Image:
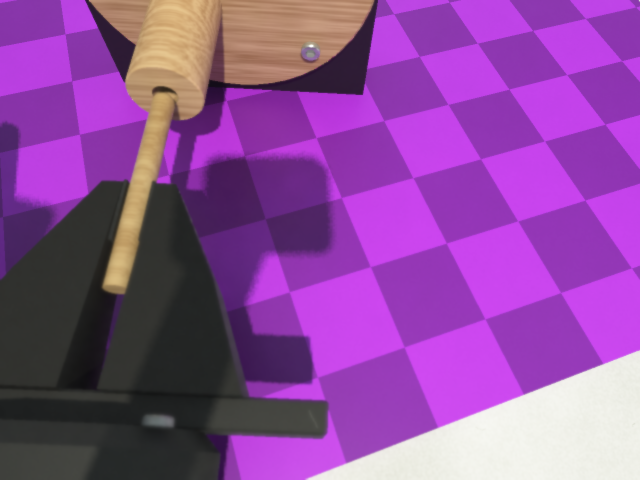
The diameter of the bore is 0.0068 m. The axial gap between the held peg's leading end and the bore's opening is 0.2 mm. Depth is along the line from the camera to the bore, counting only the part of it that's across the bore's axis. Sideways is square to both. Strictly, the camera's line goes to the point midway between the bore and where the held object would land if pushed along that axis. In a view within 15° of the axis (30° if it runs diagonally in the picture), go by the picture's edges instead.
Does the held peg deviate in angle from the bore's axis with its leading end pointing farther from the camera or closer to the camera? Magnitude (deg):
0°
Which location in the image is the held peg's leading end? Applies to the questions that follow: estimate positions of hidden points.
(165, 95)
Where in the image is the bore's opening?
(165, 95)
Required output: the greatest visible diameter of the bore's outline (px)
28
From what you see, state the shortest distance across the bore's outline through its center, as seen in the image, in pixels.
17
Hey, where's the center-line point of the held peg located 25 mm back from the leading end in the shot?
(145, 175)
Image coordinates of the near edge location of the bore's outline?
(167, 87)
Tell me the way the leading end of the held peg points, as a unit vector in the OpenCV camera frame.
[0.04, -0.90, 0.44]
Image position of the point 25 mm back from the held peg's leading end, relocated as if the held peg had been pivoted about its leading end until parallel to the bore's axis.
(145, 175)
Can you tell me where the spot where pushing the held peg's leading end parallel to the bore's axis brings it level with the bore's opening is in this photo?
(165, 95)
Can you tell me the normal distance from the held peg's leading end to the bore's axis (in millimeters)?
0.0
